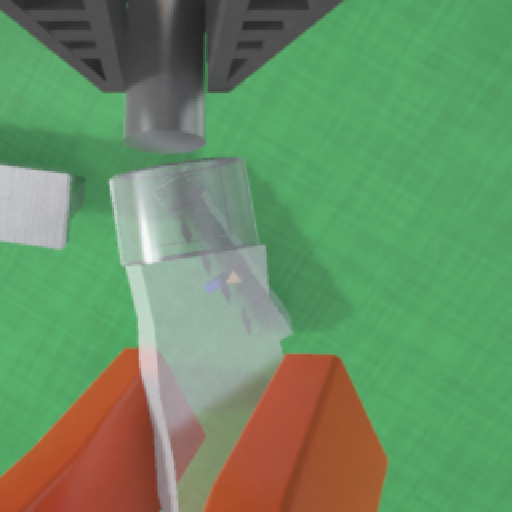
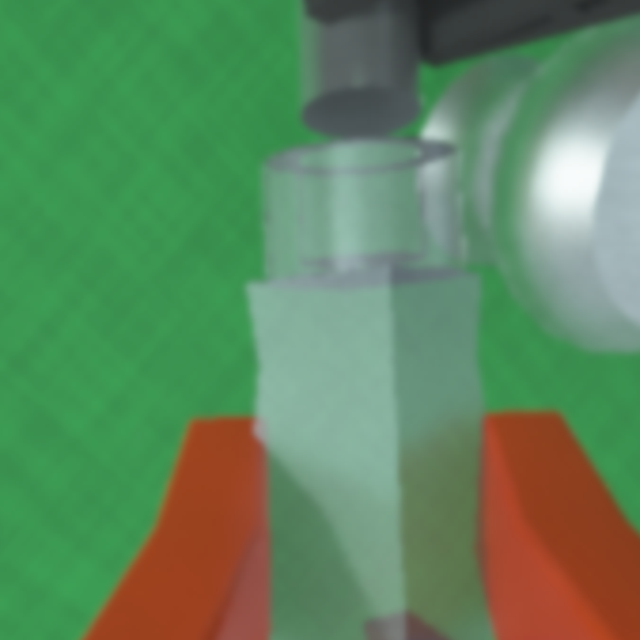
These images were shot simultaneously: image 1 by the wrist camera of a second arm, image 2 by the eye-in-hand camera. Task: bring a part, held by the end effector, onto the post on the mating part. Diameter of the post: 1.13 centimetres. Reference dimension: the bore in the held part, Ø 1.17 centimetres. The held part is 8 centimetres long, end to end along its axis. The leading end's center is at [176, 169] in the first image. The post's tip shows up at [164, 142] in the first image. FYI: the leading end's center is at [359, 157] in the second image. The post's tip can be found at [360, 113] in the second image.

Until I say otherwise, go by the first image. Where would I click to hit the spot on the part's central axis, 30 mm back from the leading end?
[212, 398]

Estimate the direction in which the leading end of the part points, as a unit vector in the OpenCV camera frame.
[-0.15, -0.98, 0.16]

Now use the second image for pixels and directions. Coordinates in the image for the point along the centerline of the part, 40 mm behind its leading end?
[377, 577]

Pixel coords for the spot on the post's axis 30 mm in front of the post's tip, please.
[370, 427]

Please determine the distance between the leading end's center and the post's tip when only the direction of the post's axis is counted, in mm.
3 mm

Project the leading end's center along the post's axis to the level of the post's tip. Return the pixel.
[358, 126]

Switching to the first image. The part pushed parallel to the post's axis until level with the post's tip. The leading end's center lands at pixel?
[177, 146]

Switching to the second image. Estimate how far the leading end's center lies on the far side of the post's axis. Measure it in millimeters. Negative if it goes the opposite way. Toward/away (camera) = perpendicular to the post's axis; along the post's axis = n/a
3

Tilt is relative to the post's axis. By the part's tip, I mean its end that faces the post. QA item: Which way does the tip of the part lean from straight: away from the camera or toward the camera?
The tip leans 12.8° toward the camera.

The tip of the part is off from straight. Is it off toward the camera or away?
toward

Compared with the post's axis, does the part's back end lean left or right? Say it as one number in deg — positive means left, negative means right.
-0.7
